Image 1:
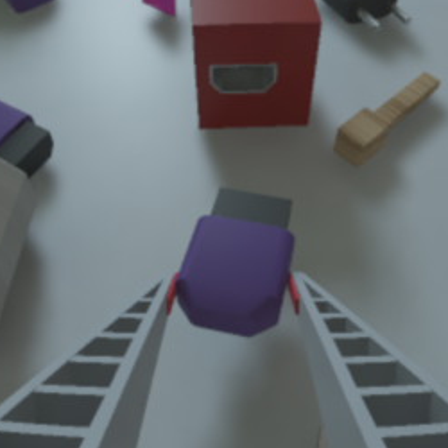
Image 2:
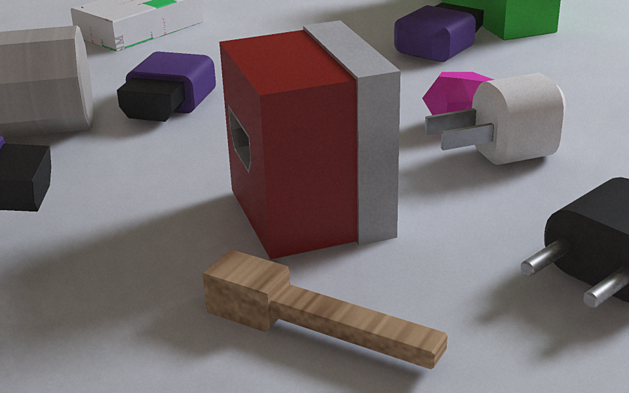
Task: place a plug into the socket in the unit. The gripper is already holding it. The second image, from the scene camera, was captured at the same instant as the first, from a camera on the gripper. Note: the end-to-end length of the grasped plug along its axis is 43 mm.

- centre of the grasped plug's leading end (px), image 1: (255, 205)
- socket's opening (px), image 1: (243, 78)
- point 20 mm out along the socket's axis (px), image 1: (247, 116)
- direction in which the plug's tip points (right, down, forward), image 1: [0.23, -0.76, 0.61]
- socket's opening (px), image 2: (240, 140)
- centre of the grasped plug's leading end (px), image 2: (43, 180)
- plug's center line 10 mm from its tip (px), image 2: (6, 179)
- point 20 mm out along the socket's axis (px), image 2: (173, 152)
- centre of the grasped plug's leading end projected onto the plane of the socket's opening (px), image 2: (240, 146)
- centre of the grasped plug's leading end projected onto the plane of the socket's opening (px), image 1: (242, 82)
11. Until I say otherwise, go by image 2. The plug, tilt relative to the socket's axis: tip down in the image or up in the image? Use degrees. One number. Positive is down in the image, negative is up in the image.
12.9
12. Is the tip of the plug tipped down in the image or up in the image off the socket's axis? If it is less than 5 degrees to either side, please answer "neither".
down
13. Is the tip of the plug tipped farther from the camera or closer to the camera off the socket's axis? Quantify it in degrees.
closer, 12.0 degrees
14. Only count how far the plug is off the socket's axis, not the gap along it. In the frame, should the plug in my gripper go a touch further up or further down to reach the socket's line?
up
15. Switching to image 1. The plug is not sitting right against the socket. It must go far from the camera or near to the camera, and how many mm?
Near to the camera, by 2 mm.
